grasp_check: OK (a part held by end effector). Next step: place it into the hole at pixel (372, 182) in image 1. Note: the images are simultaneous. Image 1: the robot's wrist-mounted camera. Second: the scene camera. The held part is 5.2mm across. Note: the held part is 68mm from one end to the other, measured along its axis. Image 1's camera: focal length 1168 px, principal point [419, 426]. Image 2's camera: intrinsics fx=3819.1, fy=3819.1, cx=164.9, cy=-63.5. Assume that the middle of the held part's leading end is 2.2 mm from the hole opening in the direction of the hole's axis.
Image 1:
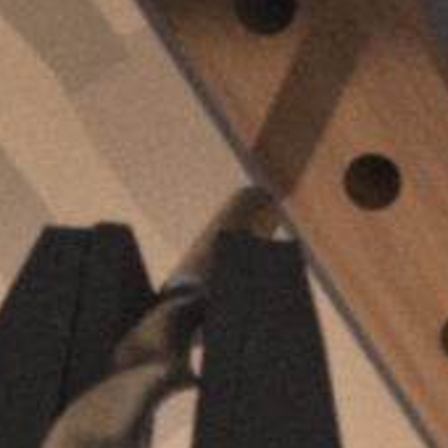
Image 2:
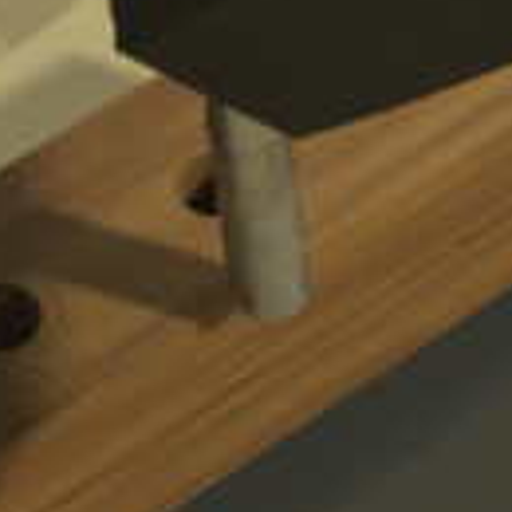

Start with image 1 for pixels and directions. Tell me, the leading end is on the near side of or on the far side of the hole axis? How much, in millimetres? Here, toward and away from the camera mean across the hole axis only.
far side, 5 mm
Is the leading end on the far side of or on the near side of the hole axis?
far side
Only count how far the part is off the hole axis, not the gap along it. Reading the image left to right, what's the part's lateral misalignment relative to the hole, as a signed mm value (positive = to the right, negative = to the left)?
-10 mm
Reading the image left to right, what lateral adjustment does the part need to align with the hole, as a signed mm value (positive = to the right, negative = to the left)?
+10 mm
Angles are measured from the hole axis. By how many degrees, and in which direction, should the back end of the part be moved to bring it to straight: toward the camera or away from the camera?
5°, away from the camera
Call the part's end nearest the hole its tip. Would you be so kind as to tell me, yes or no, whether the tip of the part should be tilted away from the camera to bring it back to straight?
No
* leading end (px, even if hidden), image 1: [252, 213]
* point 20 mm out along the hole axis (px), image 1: [363, 256]
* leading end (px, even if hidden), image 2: [270, 292]
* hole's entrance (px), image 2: [214, 184]
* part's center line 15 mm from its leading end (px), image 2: [252, 155]
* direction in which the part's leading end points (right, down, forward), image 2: [0.10, 0.64, 0.77]
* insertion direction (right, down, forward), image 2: [0.01, 0.65, 0.76]
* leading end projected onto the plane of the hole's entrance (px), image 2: [270, 311]
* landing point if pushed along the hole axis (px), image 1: [255, 206]
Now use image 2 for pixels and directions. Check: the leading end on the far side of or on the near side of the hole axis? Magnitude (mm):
near side, 10 mm
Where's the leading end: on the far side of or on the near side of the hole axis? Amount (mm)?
near side, 10 mm
